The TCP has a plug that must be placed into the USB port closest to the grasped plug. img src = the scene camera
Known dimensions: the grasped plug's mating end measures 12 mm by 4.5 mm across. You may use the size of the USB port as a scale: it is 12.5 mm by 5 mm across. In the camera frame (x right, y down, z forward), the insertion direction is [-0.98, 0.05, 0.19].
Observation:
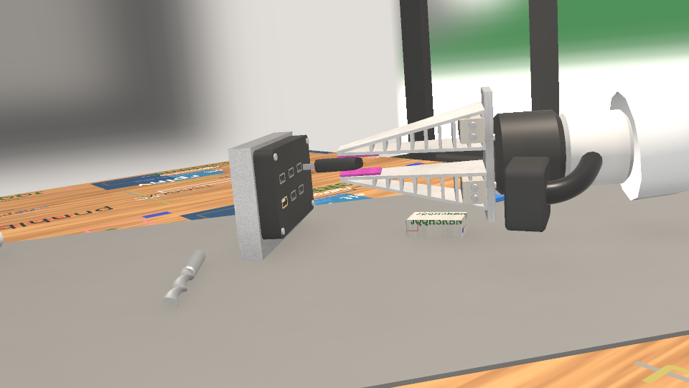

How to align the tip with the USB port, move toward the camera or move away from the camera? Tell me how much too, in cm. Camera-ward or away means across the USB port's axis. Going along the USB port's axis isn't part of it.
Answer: Can't tell exactly from this view: probably between 0.10 cm away and 1.40 cm away. A closer look or another angle would help.
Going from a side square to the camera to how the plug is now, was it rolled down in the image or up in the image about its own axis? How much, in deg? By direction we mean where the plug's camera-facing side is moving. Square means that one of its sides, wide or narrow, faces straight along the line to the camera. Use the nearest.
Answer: Hard to tell from this view: somewhere between 24.0° up and 6.0° down. A closer look or another angle would help.
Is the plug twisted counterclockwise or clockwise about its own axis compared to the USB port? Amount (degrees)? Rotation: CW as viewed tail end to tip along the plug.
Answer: Unclear from this view: somewhere between 28.0° clockwise and 2.0° counterclockwise. I'd look again from closer, or from another side.
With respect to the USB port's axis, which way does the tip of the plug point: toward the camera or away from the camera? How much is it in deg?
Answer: Away, 17.8°
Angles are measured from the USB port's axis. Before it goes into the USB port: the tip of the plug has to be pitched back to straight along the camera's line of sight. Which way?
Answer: Toward the lens
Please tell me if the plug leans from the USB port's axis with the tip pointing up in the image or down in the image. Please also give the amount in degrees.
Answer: Down, 0.8°
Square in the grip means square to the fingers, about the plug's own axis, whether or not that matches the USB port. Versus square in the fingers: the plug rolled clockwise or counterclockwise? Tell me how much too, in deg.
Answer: Hard to tell from this view: probably between 25.0° clockwise and 5.0° counterclockwise. I'd look again from closer, or from another side.
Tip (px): x=306, y=166
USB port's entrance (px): x=291, y=172
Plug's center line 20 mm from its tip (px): x=329, y=165
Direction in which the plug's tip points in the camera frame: [-0.88, 0.04, 0.48]
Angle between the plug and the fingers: 20.1°
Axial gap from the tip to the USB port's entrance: 1.37 cm
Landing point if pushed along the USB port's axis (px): x=289, y=167
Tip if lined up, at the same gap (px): x=308, y=171
